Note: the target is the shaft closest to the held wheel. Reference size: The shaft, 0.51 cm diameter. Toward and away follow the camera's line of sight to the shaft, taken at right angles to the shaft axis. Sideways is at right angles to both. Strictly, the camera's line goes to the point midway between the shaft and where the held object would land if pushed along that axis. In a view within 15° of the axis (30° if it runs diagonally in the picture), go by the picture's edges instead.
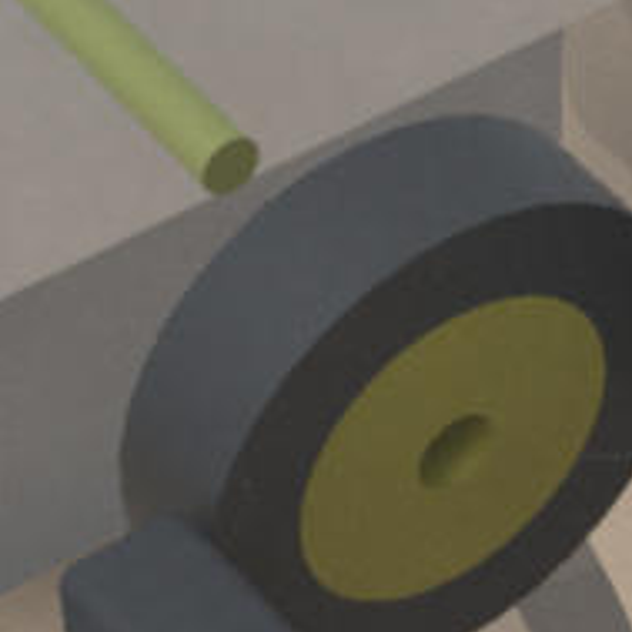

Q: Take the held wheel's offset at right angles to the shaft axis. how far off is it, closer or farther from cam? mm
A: closer, 5 mm
